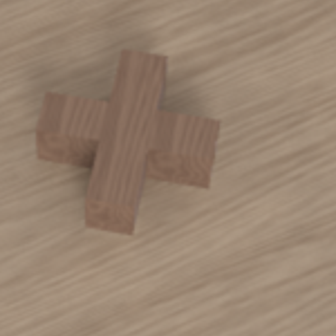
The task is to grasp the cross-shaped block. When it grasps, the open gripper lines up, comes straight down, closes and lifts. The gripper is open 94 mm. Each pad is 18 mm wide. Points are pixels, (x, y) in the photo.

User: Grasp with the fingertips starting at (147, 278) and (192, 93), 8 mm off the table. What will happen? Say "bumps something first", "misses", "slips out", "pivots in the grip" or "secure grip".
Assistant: secure grip
